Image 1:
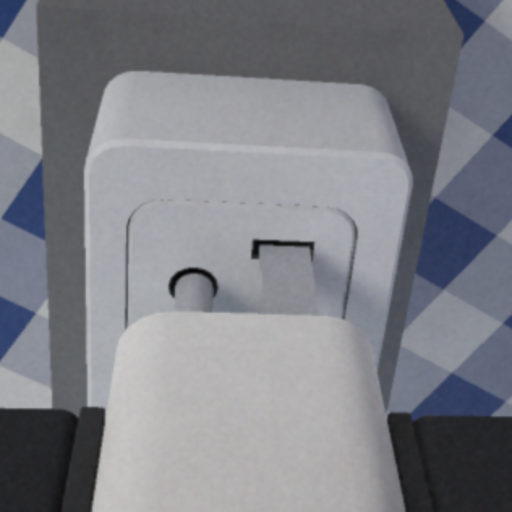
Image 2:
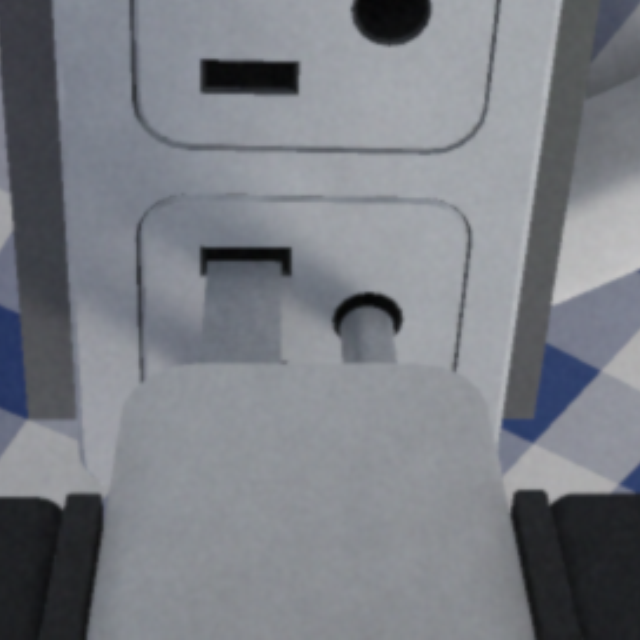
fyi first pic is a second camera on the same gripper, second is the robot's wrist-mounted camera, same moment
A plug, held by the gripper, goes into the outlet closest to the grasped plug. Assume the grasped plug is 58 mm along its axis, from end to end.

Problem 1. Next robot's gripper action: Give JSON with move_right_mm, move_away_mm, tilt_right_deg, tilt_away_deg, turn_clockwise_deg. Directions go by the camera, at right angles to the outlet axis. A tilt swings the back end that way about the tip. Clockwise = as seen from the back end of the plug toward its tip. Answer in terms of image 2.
{"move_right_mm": 0.1, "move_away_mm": -0.3, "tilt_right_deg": 0, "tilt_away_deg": 0, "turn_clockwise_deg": 0}
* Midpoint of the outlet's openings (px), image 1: [238, 288]
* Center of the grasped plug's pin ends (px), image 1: [240, 287]
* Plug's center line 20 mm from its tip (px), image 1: [242, 403]
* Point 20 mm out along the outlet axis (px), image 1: [241, 405]
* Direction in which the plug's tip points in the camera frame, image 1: [-0.08, -0.48, 0.88]
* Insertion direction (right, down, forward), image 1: [-0.08, -0.48, 0.87]
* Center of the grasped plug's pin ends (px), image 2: [300, 323]
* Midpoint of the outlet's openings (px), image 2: [302, 320]
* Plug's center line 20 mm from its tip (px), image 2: [304, 493]
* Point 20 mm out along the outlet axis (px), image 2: [306, 488]
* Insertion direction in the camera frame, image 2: [-0.08, -0.47, 0.88]
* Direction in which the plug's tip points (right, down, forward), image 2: [-0.08, -0.48, 0.88]
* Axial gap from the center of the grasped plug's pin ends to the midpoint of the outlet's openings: 0.2 mm
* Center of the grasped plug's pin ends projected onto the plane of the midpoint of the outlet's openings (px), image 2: [300, 322]
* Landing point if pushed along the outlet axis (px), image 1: [240, 286]
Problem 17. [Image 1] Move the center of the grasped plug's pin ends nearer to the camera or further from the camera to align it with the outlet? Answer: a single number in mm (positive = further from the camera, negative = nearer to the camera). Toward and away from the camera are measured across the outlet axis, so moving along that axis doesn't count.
0.3
